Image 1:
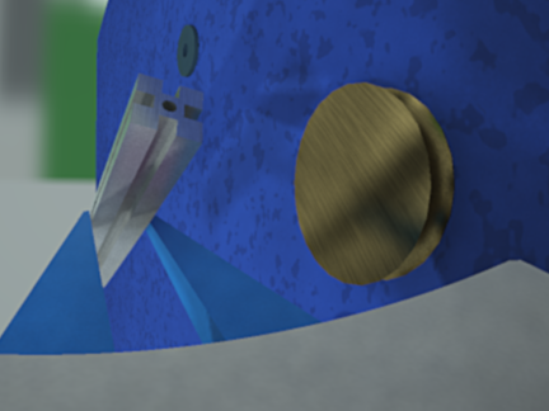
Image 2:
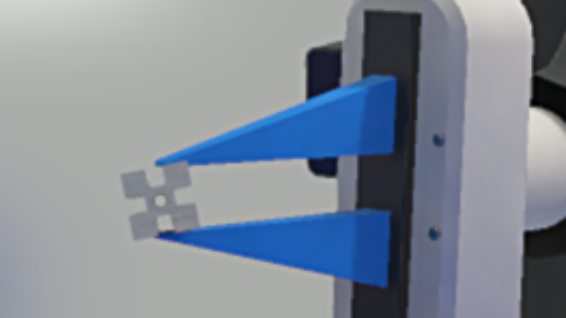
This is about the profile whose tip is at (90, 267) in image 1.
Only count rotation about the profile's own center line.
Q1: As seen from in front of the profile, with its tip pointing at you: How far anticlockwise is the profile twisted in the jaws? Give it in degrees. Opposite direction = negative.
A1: +13.7

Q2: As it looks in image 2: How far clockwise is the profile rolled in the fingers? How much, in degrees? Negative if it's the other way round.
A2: -13.7

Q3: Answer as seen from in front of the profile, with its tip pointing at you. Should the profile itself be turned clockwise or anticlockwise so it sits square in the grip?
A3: clockwise
